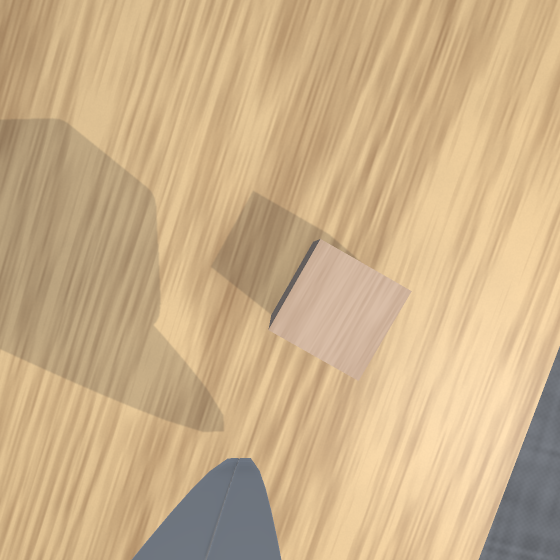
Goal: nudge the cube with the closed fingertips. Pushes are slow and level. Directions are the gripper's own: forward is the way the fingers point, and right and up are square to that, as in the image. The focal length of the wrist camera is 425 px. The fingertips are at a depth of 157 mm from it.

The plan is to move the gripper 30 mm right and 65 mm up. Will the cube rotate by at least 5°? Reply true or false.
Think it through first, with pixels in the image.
The push goes from (239, 465) to (317, 289).
In the image, it goes mostly up.
The center of mass is at (333, 304).
The push's line passes left of the center of mass.
Pushing up, left of the center of mass, turns it clockwise.
Answer: true
